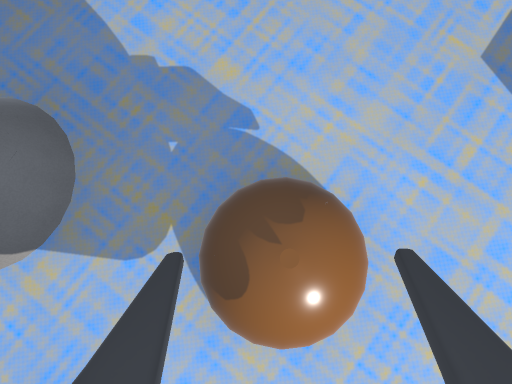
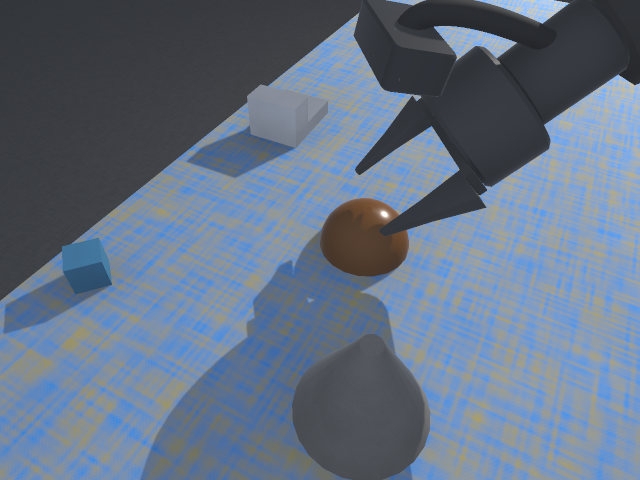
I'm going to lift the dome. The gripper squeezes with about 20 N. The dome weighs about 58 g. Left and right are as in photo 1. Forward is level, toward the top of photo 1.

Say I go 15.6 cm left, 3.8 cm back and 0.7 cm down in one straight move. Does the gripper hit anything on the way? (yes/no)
no
